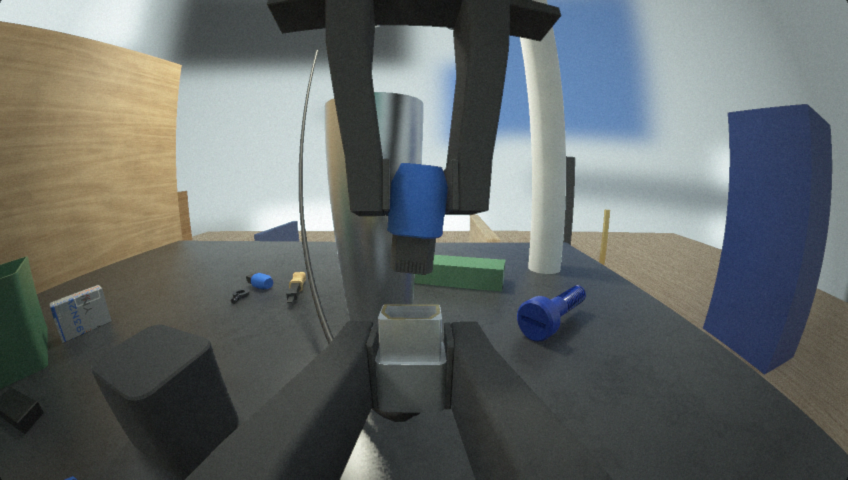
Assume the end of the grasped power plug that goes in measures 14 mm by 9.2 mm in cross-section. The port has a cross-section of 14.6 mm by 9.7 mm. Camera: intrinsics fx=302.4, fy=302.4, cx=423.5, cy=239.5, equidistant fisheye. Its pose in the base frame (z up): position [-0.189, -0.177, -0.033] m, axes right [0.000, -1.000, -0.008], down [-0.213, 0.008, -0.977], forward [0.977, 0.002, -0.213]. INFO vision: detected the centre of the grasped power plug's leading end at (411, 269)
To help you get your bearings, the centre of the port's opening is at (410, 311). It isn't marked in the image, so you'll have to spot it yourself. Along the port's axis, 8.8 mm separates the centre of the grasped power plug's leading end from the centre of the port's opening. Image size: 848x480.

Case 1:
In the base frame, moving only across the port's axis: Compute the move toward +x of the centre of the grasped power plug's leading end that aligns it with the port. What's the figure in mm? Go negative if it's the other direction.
-16.0
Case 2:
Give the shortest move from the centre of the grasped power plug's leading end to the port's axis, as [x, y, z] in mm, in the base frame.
[-16.0, -0.4, 1.5]
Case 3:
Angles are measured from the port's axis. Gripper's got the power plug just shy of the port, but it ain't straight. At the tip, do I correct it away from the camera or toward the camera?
Toward
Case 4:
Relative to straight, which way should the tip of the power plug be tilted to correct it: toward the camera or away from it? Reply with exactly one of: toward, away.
toward
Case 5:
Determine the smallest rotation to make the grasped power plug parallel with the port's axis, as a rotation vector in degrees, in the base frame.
[-6, 4, 1]
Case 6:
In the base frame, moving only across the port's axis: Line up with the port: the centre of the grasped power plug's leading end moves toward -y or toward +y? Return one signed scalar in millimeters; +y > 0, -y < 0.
-0.4
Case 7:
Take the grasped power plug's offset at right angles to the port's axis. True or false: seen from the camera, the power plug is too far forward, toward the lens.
False
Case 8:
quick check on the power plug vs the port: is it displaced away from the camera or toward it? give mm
away from the camera, 16.1 mm
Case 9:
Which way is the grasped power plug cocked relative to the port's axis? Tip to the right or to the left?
left
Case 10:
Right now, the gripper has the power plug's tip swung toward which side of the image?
Left
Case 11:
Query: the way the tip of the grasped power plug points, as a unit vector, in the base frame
[-0.02, 0.11, -0.99]
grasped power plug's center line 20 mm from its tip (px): (417, 208)
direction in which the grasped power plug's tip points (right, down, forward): [-0.10, 0.98, 0.20]
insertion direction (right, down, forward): [0.00, 0.99, 0.12]
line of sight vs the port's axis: 69 degrees
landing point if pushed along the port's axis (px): (411, 294)
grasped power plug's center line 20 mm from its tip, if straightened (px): (410, 208)
